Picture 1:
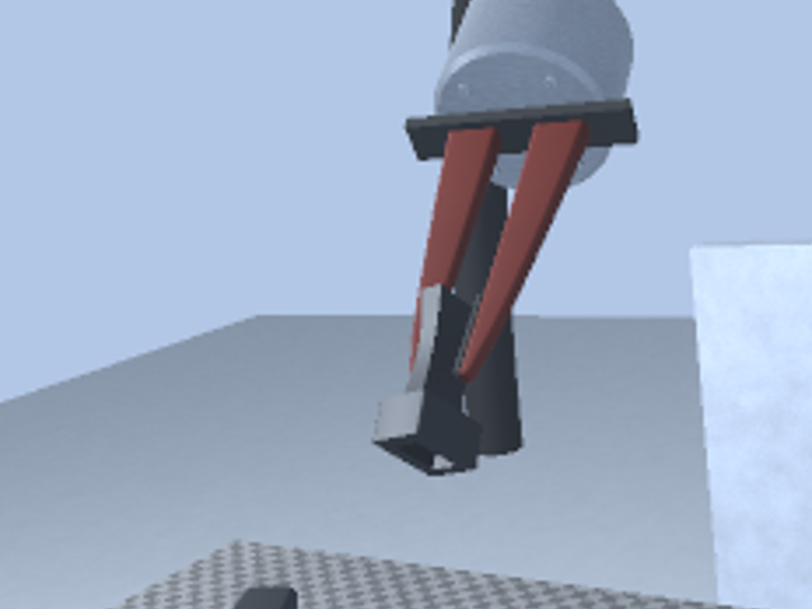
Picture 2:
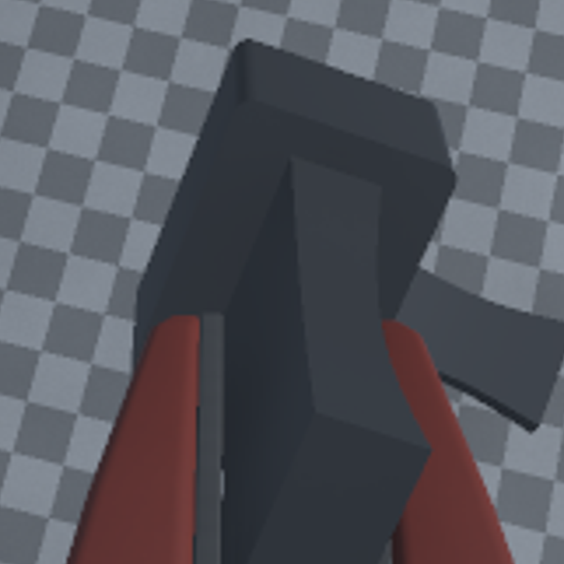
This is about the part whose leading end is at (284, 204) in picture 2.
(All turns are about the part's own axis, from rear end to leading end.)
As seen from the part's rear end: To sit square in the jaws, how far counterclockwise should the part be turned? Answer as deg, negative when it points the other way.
19
